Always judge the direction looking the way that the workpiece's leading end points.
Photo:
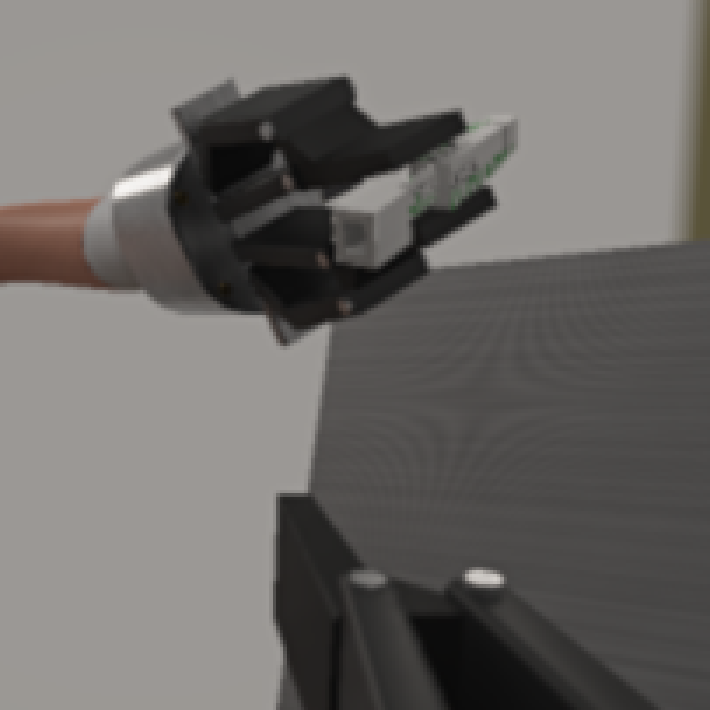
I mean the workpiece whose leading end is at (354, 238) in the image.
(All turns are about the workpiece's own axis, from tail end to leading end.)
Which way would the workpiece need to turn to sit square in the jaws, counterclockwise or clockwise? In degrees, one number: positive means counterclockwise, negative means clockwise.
-22
